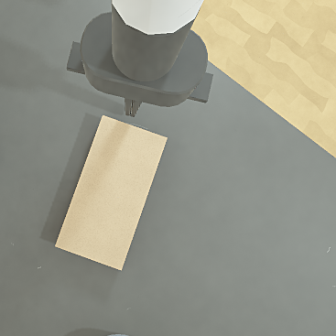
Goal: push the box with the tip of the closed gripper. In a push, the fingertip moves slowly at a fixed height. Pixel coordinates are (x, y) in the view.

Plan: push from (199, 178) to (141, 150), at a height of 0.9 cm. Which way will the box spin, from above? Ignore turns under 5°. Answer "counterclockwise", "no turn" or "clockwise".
counterclockwise
